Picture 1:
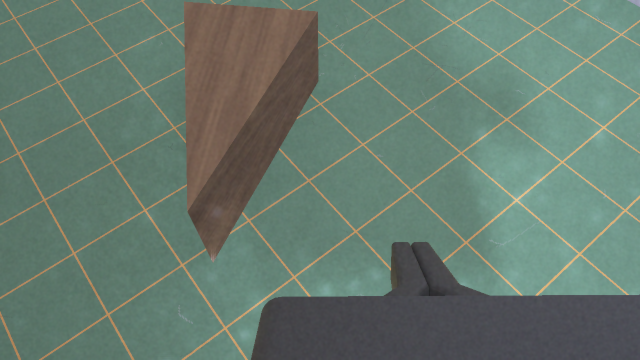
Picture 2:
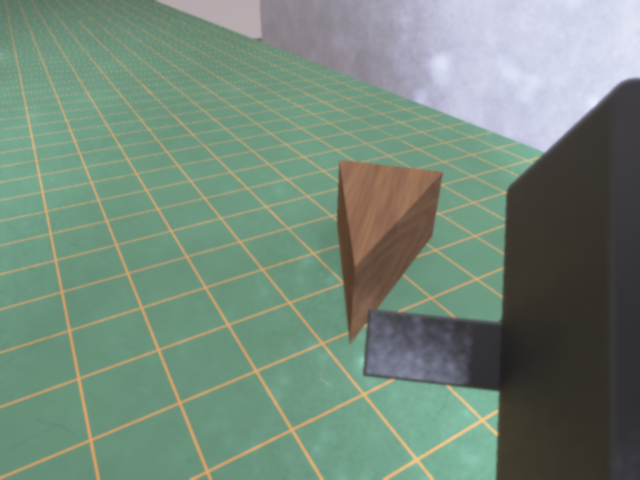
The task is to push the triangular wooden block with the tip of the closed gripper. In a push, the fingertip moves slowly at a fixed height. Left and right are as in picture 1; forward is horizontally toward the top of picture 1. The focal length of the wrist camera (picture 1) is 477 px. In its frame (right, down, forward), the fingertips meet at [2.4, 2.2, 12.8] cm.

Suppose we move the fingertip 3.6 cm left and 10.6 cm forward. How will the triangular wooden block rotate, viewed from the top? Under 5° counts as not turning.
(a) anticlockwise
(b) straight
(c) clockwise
a
